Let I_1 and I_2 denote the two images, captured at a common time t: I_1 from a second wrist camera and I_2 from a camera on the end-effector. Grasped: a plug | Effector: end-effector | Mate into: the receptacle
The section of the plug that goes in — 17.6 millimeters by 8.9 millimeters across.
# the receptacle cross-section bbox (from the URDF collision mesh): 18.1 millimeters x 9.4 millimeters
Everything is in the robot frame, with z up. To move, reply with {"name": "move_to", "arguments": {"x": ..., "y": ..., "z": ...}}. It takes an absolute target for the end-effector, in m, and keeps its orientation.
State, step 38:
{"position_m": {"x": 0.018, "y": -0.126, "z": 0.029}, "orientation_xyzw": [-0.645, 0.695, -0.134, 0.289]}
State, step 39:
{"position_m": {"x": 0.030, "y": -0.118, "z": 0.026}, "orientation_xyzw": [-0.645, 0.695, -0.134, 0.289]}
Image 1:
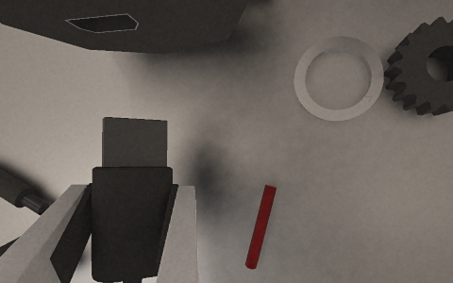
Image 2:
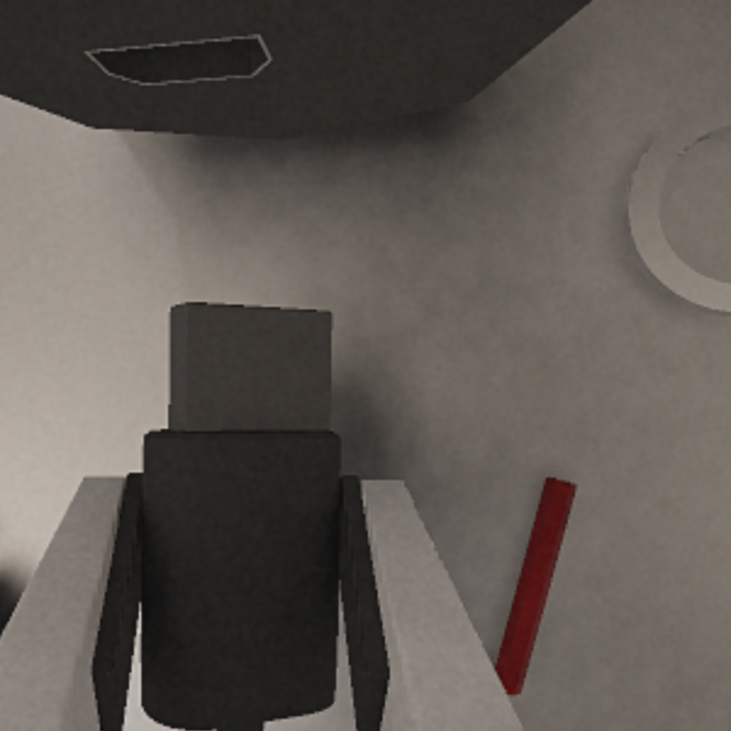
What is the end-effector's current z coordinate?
0.026
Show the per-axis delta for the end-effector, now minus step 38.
{"x": 0.012, "y": 0.008, "z": -0.003}
